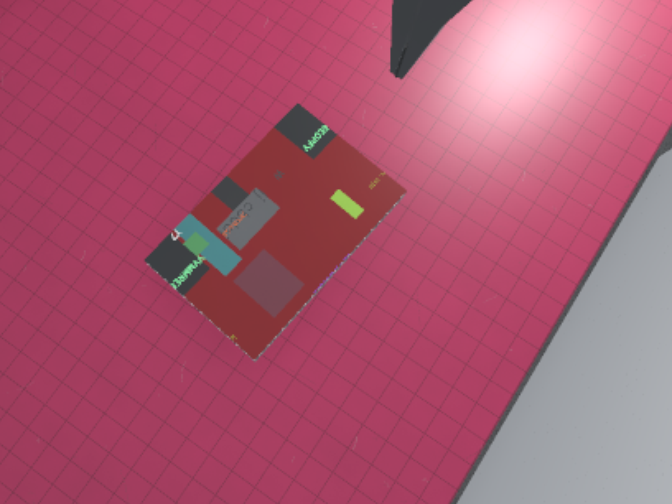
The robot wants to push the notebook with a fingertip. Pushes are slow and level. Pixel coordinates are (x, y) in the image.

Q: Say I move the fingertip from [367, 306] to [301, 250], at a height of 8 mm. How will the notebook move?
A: It slides along with almost no turn.
